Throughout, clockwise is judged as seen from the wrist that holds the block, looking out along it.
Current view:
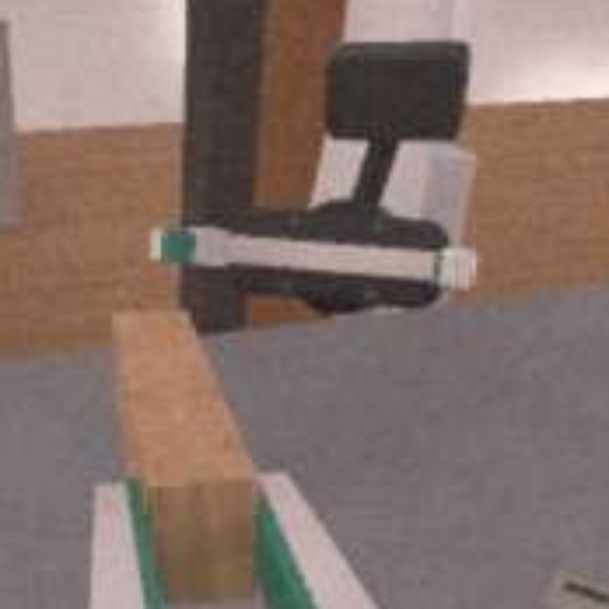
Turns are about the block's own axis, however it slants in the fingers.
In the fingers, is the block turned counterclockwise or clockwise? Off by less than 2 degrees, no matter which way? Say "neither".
neither
